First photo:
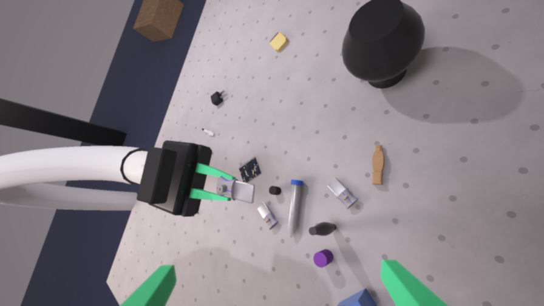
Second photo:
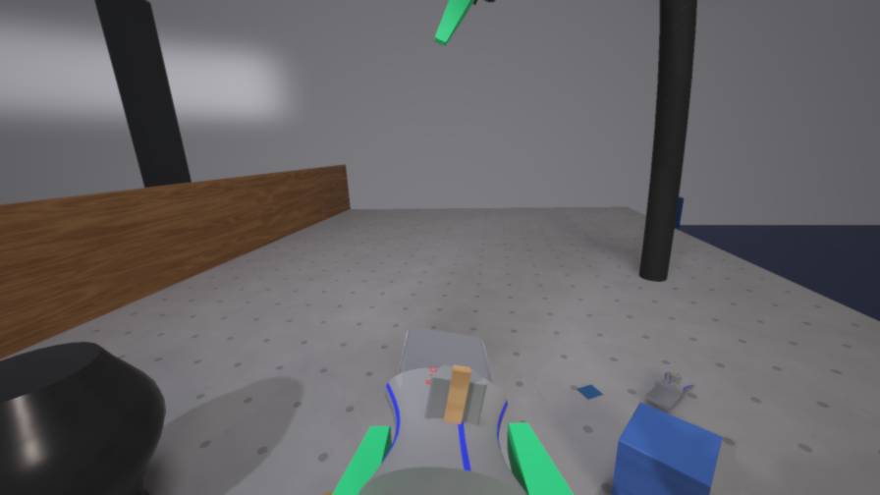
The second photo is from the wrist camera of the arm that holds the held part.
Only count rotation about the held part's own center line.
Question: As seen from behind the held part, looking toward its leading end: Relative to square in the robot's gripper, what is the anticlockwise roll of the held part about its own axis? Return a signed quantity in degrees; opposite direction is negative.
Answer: -11

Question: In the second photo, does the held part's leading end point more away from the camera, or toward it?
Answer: Away

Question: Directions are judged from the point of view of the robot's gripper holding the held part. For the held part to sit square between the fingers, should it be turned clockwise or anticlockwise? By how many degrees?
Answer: Anticlockwise, 11°

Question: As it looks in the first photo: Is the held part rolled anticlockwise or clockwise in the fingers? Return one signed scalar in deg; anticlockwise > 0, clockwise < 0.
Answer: 11

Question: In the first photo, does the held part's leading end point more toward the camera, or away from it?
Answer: Toward
